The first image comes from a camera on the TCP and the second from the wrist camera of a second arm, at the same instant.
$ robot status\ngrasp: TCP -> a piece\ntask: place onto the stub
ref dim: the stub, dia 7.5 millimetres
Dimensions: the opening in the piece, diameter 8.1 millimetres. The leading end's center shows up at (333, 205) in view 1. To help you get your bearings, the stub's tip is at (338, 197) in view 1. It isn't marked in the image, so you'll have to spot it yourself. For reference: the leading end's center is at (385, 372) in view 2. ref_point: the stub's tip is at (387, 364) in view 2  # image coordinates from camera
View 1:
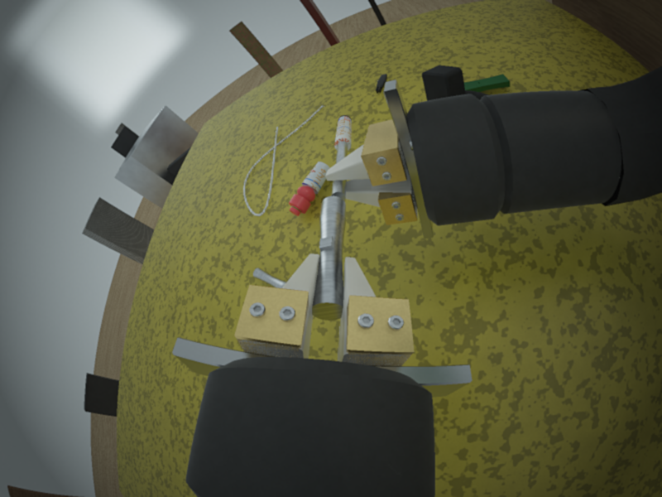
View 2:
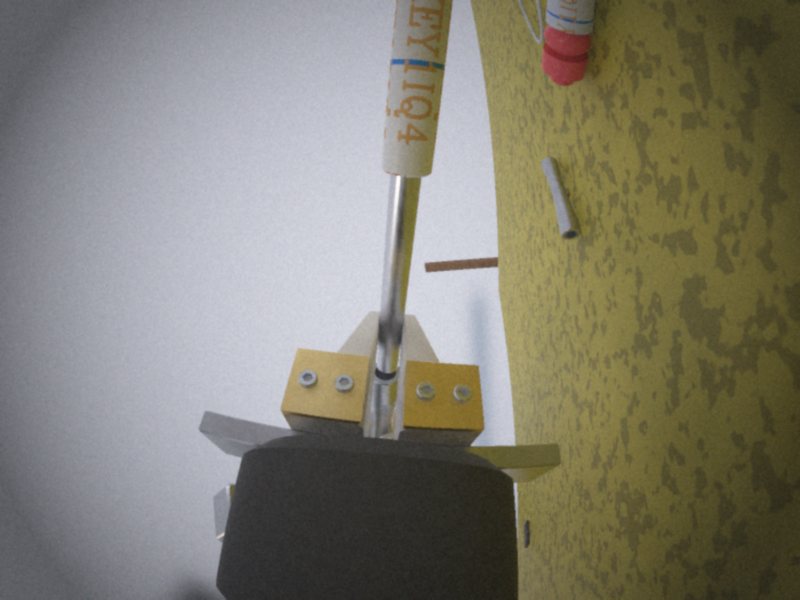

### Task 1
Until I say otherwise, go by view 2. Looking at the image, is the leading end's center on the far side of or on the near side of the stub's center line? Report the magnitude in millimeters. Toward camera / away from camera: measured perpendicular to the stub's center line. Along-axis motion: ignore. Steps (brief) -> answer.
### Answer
View 2: leading end at (385, 372), stub at (387, 364)
View 1: leading end at (333, 205), stub at (338, 197)
Let g be the gap along the axis, d the offset away from view 2's camera, and s the offset to the right in view 2
s ≈ -0.4 mm
In view 2 it looks 2.8 mm out along the axis: 0.67 g - 0.75 d = 2.8
In view 1 it looks 4.1 mm out along the axis: 0.58 g + 0.35 d + 0.74 s = 4.1
Solving: g = 6.4 mm, d = 2.0 mm
Final answer: far side, 2.0 mm
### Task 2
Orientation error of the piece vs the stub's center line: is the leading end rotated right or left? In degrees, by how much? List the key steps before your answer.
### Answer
Leading end at (385, 372)
30 mm back along its center line: (382, 417)
If it were straight, that would be at (381, 415)
The difference has a component of 0.9 px right
At about 2.29 px/mm, that's 0.9 / 2.29 = 0.4 mm
Its rear end leans asin(0.4 / 30) = 1° that way, so its leading end points left
Final answer: left, 1 deg
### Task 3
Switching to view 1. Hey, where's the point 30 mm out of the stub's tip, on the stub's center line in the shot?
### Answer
(334, 238)
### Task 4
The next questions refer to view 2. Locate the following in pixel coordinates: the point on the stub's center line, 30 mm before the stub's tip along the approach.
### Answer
(383, 411)
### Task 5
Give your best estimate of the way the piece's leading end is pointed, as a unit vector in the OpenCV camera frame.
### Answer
[0.08, -0.82, -0.57]
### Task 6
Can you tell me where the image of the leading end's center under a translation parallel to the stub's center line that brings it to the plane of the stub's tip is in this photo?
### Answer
(386, 360)
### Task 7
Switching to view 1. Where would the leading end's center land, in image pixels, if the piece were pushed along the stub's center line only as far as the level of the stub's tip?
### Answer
(334, 198)
